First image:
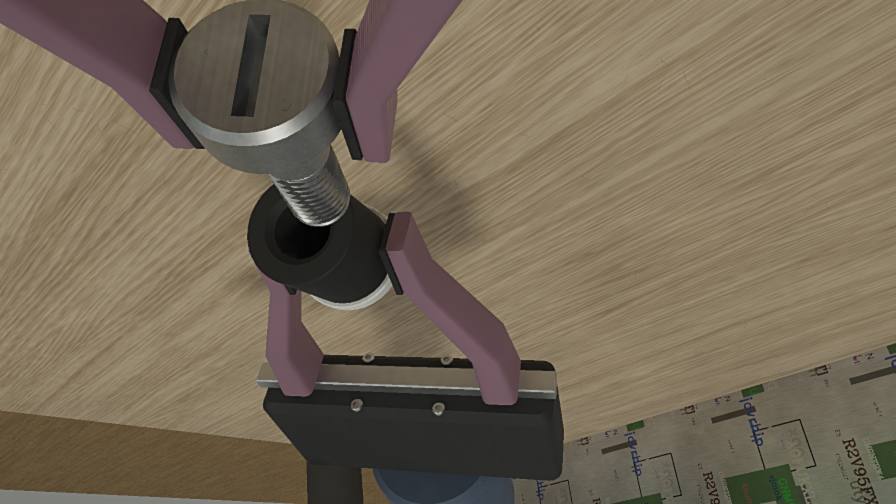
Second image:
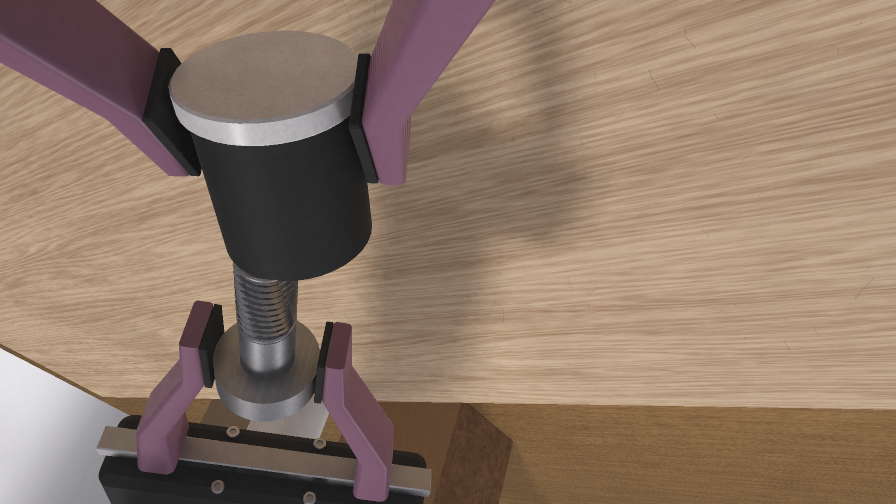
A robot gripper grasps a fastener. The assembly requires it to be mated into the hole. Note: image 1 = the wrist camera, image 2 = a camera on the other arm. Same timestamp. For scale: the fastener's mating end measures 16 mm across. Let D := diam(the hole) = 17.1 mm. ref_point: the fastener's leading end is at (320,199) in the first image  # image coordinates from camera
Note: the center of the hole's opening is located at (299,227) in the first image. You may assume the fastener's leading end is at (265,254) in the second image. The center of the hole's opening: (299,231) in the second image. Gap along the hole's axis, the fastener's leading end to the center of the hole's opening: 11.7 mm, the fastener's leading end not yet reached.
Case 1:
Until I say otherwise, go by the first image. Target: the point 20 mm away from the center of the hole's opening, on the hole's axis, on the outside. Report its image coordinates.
(263,207)
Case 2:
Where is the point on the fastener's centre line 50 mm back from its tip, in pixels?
(266,94)
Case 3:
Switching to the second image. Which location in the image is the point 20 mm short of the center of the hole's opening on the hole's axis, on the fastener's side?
(312,294)
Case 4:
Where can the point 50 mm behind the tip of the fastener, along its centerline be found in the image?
(267,361)
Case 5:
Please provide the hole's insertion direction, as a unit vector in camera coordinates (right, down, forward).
[-0.01, -0.74, -0.67]
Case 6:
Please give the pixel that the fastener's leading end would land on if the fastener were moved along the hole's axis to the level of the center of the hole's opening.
(256,217)
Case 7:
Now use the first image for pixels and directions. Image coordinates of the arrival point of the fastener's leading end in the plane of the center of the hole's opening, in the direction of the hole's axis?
(338,211)
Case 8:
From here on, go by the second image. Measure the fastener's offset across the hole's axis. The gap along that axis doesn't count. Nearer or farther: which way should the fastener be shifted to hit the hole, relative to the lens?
Nearer
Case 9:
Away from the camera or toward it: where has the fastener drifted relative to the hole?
Away from it
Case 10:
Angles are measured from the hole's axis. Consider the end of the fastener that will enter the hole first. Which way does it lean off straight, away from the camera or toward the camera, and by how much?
Toward the camera, 11°
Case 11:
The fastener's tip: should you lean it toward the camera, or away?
away
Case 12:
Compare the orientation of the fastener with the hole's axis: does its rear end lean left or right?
left
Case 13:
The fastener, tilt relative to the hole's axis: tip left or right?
right
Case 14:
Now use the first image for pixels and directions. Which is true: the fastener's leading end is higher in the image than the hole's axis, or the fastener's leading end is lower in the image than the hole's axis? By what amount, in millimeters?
higher, 3.8 mm
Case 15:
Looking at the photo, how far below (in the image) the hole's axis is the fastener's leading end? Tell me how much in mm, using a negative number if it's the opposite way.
-3.8
